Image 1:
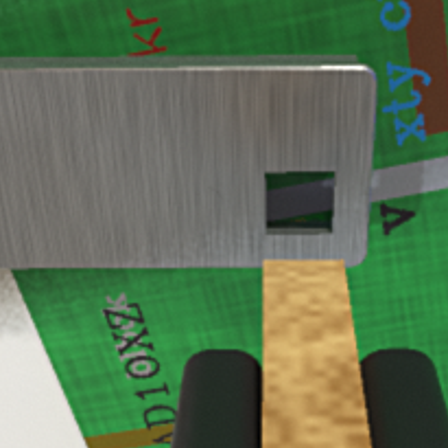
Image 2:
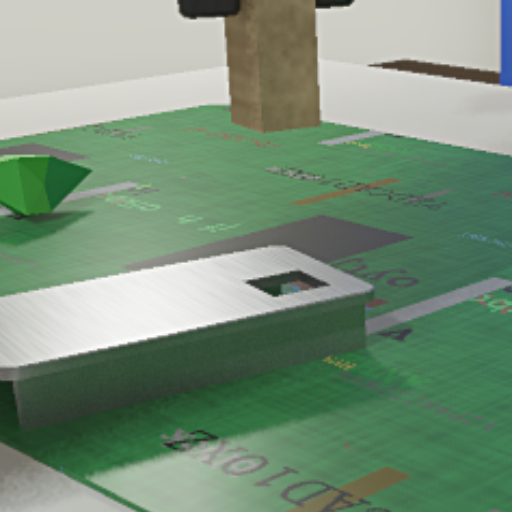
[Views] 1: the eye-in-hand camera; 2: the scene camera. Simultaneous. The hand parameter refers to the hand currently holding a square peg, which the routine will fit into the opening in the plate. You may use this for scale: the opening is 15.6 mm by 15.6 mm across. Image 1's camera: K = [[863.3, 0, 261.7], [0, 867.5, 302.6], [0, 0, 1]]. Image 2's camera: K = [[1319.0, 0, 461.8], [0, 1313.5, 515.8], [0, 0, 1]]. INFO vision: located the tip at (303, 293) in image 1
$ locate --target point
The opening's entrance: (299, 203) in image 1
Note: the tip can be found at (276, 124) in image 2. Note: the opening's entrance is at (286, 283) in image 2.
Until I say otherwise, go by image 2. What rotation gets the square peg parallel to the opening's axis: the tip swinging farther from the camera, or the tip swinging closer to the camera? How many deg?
0 deg
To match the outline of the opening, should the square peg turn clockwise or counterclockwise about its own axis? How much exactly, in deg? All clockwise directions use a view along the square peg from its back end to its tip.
0 deg
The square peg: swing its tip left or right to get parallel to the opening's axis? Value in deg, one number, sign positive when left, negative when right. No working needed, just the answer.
-1
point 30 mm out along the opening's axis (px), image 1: (302, 272)
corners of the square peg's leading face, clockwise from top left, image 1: (263, 260), (343, 259), (340, 325), (264, 326)
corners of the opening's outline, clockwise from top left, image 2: (242, 281), (298, 269), (331, 285), (273, 297)
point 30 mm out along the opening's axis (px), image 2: (278, 156)
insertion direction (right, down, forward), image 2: [0.01, 0.89, 0.46]
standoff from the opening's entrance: 37 mm
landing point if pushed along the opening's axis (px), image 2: (286, 283)
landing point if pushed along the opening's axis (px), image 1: (298, 205)
